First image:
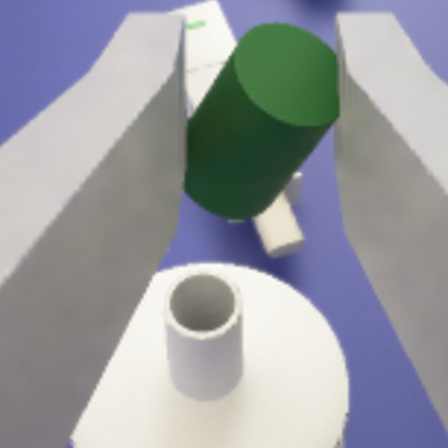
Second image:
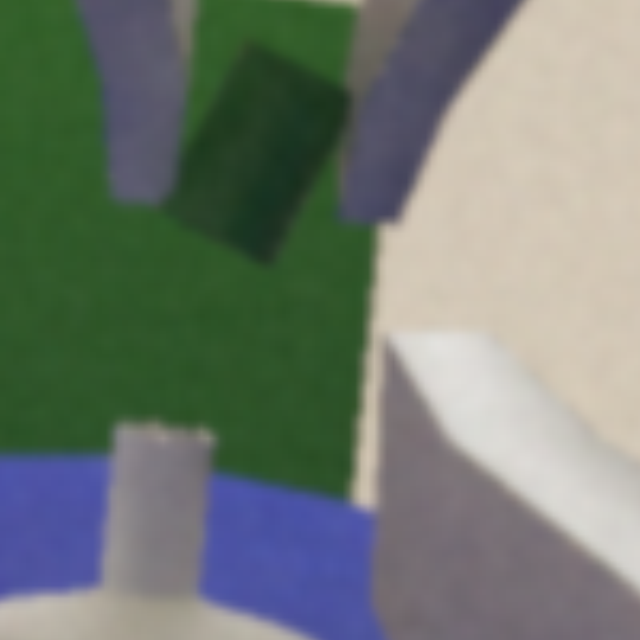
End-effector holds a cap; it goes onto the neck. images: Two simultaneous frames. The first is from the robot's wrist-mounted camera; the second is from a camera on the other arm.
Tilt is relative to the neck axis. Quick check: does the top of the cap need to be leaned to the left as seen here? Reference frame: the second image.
Yes.
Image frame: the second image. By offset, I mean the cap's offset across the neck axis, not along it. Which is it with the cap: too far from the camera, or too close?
Too far from the camera, 6.2 mm.
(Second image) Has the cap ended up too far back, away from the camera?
Yes
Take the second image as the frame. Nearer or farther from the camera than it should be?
farther
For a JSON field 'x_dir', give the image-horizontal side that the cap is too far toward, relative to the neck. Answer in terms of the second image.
right
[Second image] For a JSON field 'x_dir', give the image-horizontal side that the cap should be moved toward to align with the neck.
left
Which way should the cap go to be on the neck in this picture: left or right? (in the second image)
left
